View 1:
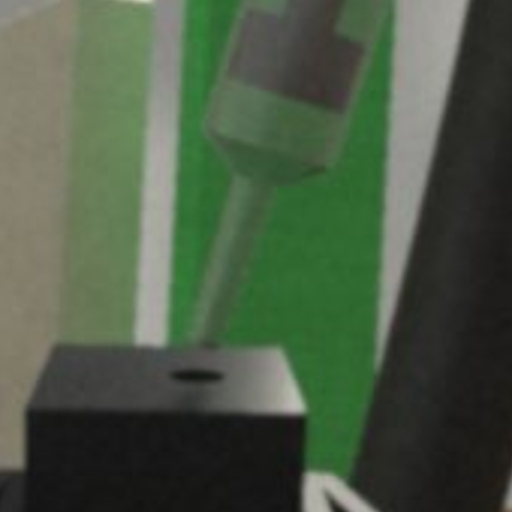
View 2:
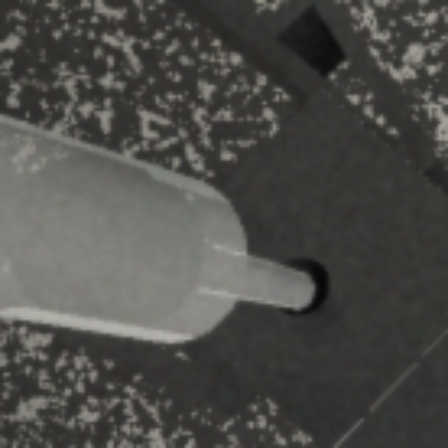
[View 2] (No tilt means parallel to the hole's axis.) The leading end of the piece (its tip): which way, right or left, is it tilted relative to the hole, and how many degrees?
Right, 10°
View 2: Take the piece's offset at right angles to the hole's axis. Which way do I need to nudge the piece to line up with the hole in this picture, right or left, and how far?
Left, 0.7 mm
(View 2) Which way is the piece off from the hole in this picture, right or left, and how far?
Right, 0.7 mm
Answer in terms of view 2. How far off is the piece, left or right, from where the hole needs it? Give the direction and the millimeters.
0.7 mm right
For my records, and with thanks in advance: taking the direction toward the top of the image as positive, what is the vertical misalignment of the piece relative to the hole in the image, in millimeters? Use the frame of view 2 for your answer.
-1.3 mm
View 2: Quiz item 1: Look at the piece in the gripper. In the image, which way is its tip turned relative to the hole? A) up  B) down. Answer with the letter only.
A
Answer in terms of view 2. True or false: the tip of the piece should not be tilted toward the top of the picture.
True
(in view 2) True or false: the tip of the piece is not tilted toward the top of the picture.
False
